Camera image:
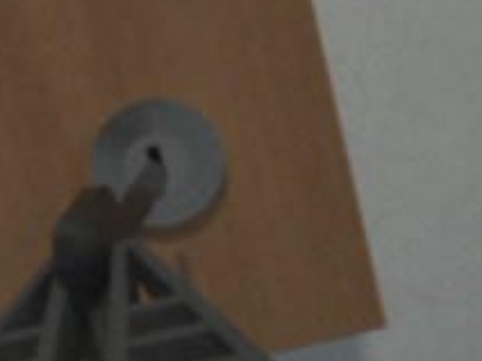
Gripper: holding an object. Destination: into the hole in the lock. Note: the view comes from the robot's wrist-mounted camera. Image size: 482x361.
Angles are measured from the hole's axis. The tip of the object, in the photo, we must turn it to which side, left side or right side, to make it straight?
left
